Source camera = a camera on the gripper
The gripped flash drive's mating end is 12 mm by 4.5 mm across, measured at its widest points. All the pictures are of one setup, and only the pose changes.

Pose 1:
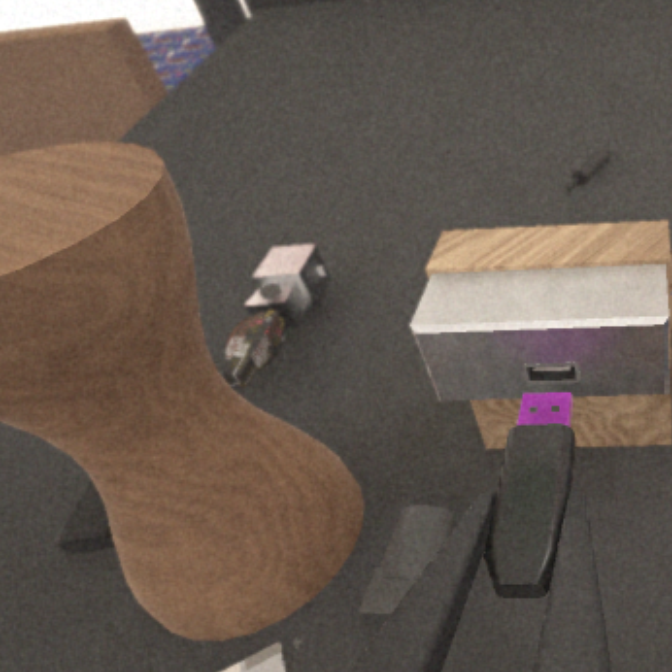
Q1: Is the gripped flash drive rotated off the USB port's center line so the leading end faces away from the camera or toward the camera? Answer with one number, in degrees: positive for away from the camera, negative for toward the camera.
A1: 0
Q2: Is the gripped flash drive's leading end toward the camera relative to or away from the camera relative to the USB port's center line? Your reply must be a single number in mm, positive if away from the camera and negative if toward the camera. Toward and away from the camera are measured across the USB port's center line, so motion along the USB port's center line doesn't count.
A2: 0.0
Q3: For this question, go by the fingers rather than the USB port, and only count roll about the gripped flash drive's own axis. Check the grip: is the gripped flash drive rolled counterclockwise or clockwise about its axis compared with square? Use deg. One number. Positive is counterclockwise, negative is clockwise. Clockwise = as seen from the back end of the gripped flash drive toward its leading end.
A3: 0
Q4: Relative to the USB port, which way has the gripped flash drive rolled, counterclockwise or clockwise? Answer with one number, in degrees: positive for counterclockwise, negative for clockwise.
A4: 0
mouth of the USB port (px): [551, 373]
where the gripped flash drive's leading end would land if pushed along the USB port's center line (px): [551, 373]

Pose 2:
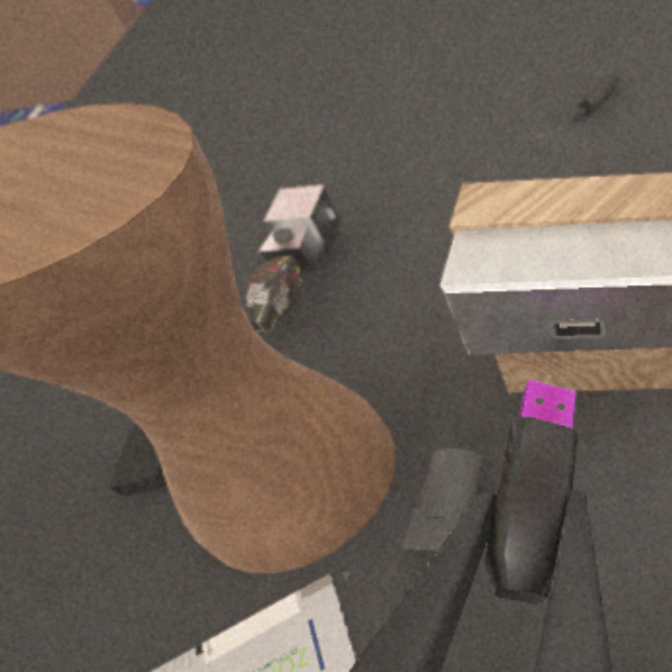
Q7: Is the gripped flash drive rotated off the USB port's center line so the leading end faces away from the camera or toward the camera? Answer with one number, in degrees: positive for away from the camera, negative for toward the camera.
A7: 1
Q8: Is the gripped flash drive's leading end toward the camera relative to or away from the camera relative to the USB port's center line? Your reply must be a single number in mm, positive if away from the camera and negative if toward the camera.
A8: -0.6
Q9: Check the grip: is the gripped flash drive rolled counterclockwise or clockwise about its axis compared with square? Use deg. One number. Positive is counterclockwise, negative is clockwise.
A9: -26
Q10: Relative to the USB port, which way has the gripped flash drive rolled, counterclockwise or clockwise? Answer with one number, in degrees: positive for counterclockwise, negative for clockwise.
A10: -26
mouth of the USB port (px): [577, 329]
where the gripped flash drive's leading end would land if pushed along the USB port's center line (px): [556, 325]

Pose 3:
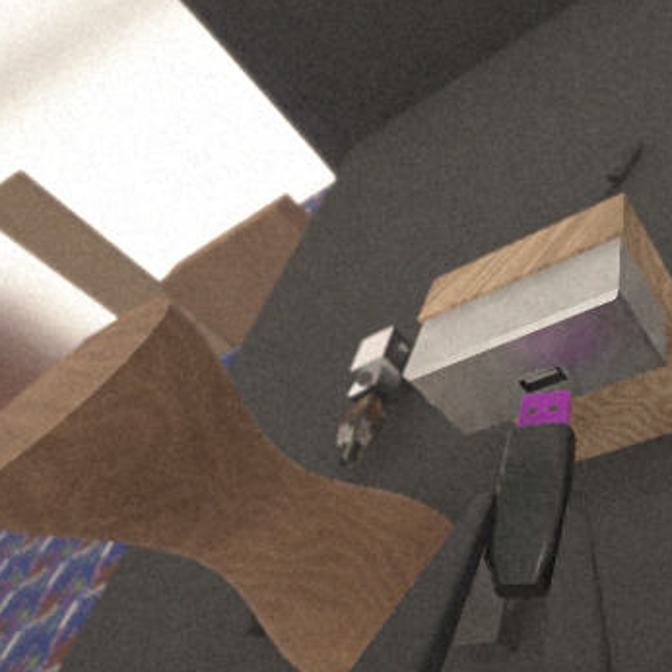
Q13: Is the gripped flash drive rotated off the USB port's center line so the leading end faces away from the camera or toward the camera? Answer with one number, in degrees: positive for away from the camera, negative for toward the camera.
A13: 0
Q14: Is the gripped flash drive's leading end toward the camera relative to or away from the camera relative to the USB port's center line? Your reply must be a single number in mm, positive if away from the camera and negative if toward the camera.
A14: -1.5
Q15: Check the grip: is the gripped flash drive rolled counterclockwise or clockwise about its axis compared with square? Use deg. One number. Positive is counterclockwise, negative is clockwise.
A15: 7
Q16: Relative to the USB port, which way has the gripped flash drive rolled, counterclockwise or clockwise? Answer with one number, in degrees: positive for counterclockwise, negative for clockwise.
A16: -17
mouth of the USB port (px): [543, 380]
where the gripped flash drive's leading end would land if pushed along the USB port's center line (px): [551, 377]

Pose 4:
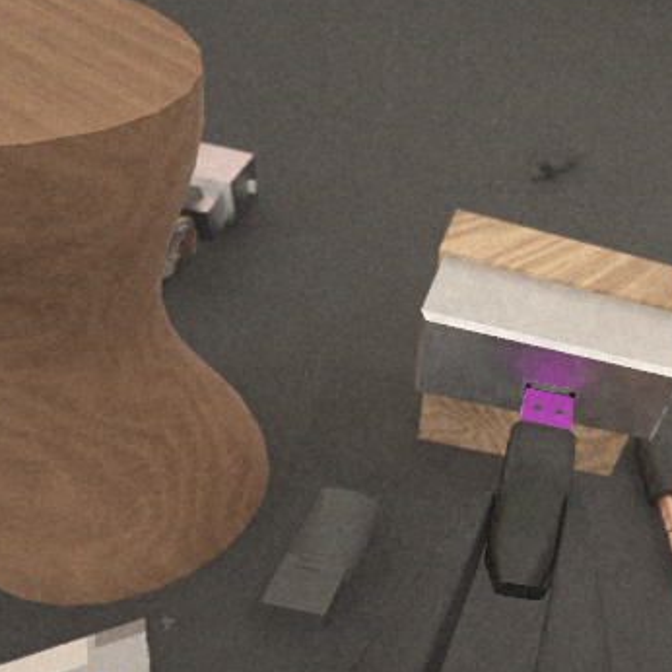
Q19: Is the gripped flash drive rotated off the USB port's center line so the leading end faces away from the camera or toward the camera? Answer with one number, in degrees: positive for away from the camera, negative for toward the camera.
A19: 0
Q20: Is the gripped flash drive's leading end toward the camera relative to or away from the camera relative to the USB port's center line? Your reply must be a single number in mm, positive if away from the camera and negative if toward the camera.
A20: -0.1
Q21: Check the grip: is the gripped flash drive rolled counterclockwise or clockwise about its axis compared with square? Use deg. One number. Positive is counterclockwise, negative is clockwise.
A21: -20
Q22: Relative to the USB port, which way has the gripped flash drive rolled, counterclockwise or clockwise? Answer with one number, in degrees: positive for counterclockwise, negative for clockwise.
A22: 0
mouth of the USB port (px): [549, 394]
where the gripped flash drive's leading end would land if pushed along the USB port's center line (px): [549, 394]

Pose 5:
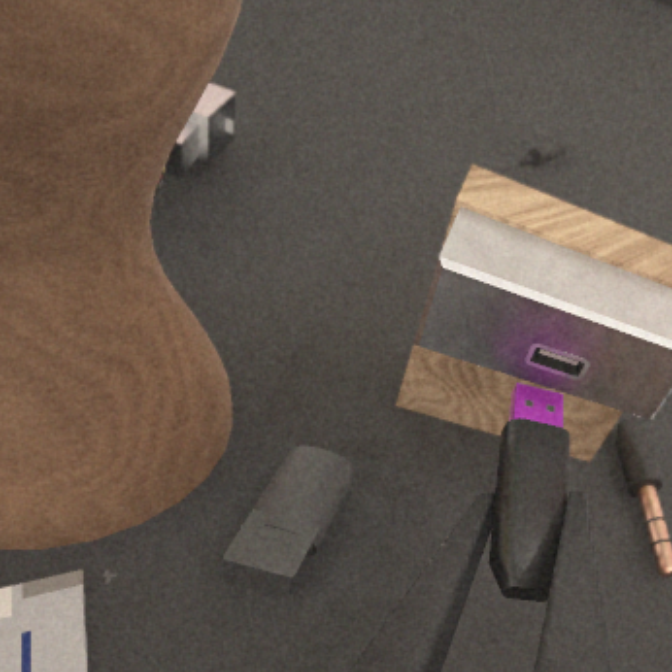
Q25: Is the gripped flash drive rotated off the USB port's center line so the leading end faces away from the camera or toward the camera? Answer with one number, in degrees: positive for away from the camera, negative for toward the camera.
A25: -5
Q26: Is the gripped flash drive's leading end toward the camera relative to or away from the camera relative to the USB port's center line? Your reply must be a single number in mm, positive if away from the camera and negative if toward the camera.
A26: 8.5
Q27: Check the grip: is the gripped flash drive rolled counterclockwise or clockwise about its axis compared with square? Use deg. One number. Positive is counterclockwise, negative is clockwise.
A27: -29
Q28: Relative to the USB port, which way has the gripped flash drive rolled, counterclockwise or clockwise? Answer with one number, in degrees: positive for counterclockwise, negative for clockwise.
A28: -1
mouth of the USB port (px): [557, 362]
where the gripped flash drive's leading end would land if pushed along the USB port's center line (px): [538, 384]

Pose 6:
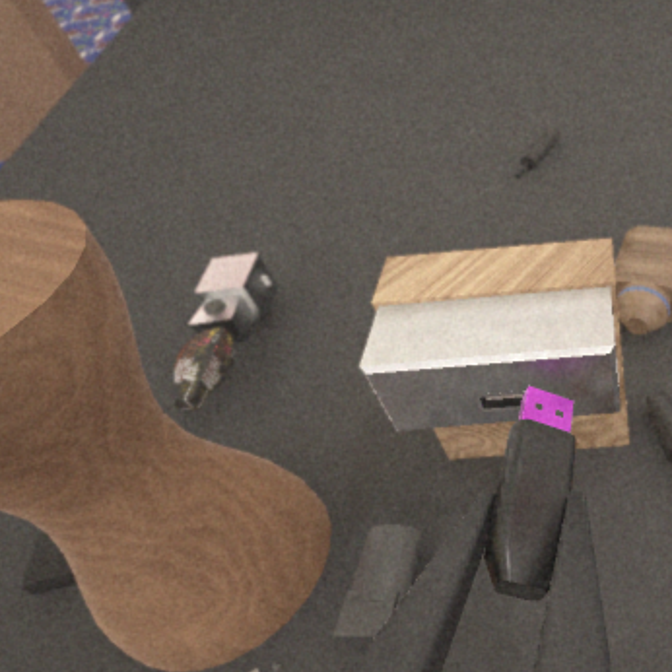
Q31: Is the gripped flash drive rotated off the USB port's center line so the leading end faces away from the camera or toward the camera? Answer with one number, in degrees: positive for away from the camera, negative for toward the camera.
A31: 4
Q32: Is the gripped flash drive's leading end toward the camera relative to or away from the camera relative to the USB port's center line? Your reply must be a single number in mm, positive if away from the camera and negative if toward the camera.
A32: -10.6
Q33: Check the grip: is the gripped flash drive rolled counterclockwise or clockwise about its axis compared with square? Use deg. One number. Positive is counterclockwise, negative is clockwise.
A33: -30
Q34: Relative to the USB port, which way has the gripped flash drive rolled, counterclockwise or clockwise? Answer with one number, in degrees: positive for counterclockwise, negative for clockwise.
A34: -30
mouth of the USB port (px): [504, 401]
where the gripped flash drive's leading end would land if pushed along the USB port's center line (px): [548, 377]

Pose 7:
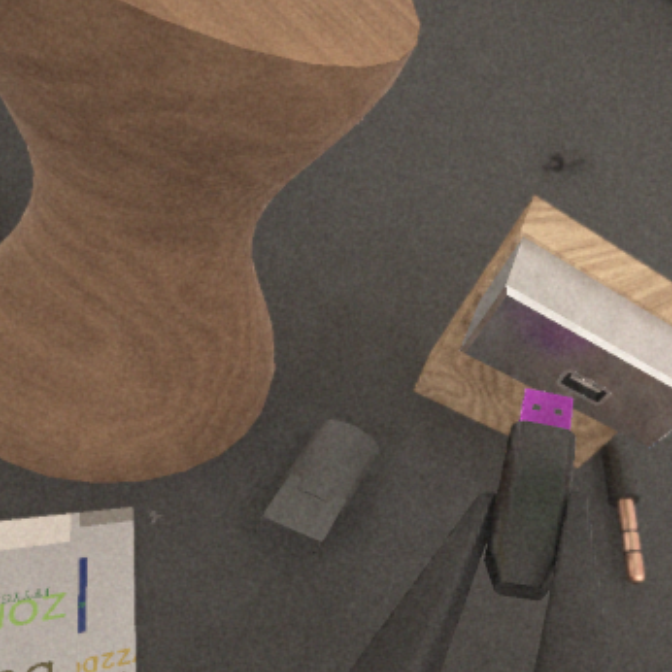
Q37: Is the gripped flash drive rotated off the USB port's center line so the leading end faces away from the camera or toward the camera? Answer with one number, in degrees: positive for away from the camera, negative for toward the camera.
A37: 0
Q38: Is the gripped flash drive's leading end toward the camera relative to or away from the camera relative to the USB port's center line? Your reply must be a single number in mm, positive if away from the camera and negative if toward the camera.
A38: -7.0
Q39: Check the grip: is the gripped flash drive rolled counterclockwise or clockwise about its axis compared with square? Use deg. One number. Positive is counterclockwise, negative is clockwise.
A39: -20
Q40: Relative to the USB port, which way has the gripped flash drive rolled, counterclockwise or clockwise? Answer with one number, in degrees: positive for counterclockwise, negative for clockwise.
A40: 18
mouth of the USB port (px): [583, 387]
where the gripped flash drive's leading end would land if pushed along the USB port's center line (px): [555, 363]

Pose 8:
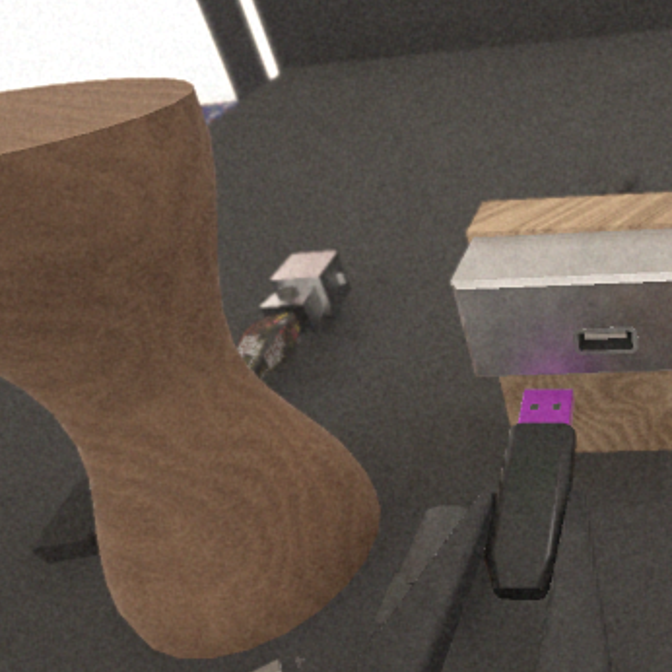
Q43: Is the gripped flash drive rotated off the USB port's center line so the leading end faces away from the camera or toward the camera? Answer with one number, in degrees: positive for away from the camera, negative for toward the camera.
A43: -9
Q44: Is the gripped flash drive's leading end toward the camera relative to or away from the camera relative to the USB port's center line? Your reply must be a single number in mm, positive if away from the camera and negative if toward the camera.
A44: 17.8
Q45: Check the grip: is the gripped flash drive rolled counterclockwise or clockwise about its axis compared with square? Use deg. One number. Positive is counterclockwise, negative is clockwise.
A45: 0
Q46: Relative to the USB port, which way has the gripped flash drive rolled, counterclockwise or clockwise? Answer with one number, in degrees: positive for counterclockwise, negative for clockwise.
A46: 0
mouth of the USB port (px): [605, 341]
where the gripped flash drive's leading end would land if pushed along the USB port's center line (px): [550, 393]
